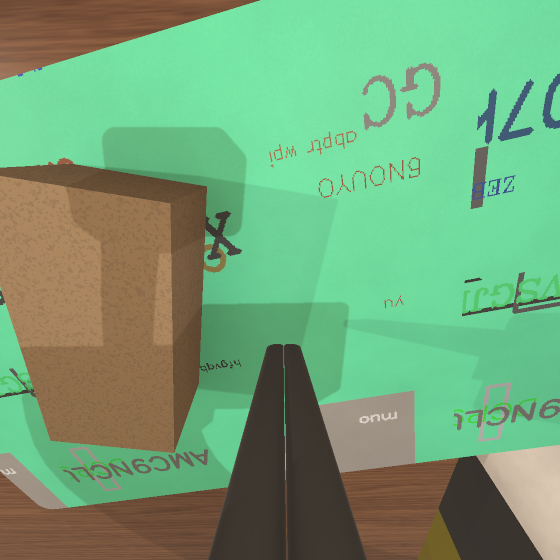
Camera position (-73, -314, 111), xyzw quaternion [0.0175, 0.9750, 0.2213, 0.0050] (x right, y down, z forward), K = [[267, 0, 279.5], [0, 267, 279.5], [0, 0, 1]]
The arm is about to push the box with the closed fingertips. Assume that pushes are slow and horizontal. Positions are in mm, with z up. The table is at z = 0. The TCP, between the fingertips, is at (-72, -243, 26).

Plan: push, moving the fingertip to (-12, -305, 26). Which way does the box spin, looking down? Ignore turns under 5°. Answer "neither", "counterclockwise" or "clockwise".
counterclockwise

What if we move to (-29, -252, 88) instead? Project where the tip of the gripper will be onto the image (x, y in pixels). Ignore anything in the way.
(44, 542)

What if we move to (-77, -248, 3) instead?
(292, 306)

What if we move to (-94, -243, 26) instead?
(338, 346)

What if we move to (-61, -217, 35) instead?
(258, 413)

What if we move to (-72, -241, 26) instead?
(283, 352)

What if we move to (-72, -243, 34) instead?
(283, 360)

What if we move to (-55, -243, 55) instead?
(228, 413)
